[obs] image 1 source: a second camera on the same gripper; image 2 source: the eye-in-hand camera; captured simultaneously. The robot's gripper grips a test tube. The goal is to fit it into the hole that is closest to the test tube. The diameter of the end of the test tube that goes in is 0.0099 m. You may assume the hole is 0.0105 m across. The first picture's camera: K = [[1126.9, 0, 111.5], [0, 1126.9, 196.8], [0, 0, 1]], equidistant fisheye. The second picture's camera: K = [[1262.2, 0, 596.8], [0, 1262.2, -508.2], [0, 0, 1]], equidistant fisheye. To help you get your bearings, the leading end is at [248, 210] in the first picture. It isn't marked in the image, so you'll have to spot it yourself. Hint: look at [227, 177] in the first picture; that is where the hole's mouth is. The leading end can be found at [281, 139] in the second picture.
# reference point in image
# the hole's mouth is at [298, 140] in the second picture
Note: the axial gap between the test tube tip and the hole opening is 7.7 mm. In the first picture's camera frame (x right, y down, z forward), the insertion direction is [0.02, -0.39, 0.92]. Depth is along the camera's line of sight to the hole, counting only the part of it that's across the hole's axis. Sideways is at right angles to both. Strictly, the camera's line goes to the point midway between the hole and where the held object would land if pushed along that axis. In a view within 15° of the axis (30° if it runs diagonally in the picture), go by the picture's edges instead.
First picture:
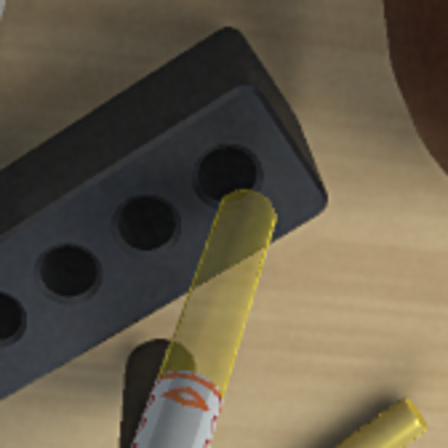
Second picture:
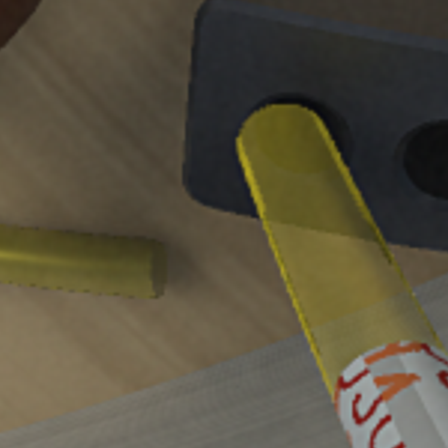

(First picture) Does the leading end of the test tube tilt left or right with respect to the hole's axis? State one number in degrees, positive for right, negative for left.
18
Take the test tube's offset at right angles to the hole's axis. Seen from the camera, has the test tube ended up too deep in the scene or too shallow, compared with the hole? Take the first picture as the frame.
Too deep
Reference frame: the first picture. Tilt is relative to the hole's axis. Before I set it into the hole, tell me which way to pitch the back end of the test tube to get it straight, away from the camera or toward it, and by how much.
Toward the camera by 11°
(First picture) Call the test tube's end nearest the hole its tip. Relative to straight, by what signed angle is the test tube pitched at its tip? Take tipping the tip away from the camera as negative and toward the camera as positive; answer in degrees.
+11°
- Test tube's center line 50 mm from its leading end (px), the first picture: [177, 427]
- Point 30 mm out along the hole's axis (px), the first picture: [241, 251]
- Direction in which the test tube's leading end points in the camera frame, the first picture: [0.29, -0.59, 0.75]
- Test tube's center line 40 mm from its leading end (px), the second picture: [383, 363]
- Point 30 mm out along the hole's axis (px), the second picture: [245, 290]
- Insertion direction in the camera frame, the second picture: [-0.05, 0.00, 1.00]
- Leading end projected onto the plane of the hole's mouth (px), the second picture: [293, 107]
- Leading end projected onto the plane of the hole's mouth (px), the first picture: [244, 193]
